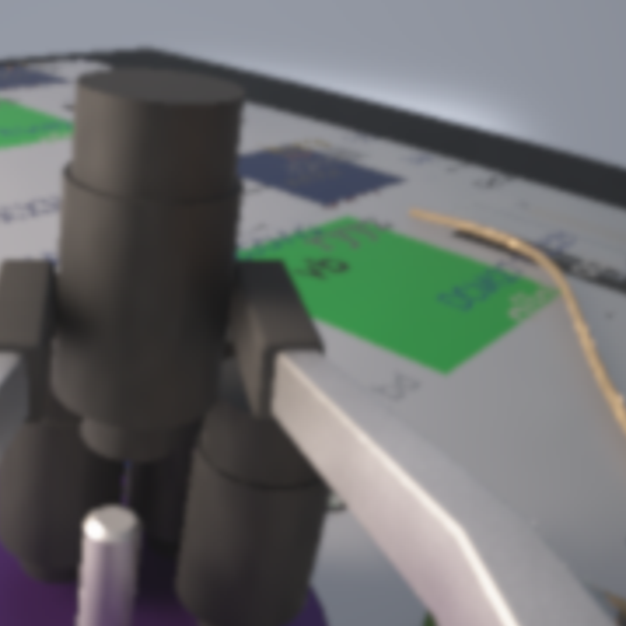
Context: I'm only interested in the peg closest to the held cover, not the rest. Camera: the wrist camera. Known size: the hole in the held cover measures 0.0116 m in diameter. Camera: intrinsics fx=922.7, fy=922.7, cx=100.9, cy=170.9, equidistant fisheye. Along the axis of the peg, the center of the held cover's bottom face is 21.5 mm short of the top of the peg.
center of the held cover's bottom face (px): (131,435)
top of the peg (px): (114,519)
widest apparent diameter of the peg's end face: 41 px
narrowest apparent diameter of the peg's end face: 24 px
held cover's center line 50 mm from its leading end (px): (153,175)
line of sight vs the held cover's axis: 57°
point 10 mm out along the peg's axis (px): (117,479)
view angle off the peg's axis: 52°
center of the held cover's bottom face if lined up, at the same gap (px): (122,429)
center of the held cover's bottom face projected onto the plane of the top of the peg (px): (122,526)
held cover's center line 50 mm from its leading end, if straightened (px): (153,175)

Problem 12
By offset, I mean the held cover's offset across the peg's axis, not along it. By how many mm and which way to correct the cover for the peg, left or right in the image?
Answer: 1.8 mm left

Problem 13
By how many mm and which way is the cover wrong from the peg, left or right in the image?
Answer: 1.8 mm right

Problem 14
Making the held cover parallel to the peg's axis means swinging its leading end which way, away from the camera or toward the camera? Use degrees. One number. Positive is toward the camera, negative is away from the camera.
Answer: 0

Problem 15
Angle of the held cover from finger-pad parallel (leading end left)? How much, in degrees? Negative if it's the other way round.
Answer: 4
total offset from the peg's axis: 2.6 mm
